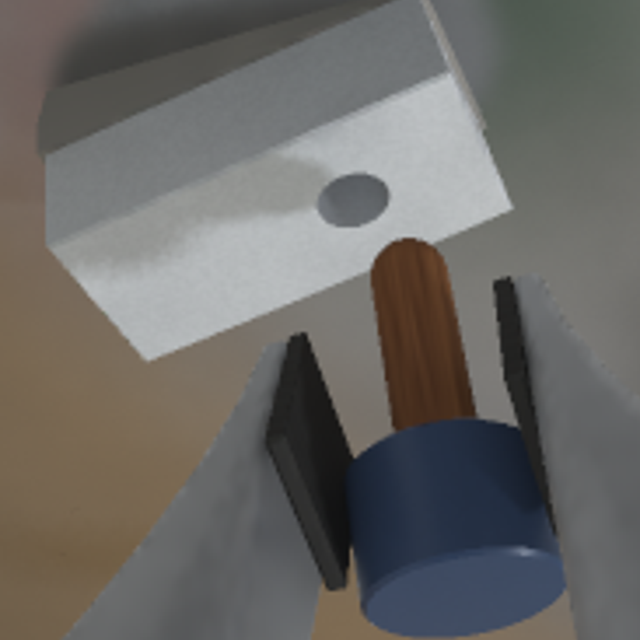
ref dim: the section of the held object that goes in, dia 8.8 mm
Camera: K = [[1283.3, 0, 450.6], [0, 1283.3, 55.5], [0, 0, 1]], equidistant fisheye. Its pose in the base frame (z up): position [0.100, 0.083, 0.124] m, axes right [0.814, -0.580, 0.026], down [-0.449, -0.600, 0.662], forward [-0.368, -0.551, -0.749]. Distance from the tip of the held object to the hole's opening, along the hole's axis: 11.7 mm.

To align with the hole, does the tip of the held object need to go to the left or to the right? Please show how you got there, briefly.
Leading end at (404, 247), hole at (353, 201)
Gap along the axis ≈ 11.7 mm
Pushed straight in, it lands at (383, 180)
Its miss has a component of 34.9 px to the right
Scale that way ≈ 8.19 px/mm
Offset = 34.9 / 8.19 = 4.3 mm
=> left
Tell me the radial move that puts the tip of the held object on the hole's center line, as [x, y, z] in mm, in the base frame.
[-4.6, 0.1, 1.0]
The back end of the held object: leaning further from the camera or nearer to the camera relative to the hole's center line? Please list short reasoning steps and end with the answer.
Leading end at (404, 247)
30 mm back along its center line: (444, 473)
If it were straight, that would be at (469, 455)
The difference has a component of 11.4 px further from the camera
At about 5.42 px/mm, that's 11.4 / 5.42 = 2.1 mm
Its back end leans asin(2.1 / 30) = 4° that way, so its leading end points nearer to the camera
=> further
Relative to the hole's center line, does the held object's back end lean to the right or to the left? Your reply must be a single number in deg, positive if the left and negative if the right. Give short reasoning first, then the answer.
Leading end at (404, 247)
30 mm back along its center line: (444, 473)
If it were straight, that would be at (469, 455)
The difference has a component of 29.1 px to the left
At about 10.01 px/mm, that's 29.1 / 10.01 = 2.9 mm
Its back end leans asin(2.9 / 30) = 6° that way, so its leading end points to the right
=> 6
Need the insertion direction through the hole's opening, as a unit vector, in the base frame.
[-0.22, 0.07, -0.97]
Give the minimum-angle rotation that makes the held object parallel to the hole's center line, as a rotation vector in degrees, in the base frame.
[-1, 7, 1]
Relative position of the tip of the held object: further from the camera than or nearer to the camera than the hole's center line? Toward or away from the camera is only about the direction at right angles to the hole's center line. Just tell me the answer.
nearer
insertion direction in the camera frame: [-0.24, -0.59, 0.77]
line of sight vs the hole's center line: 44 deg
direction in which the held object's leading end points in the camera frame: [-0.16, -0.66, 0.73]
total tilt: 7 deg
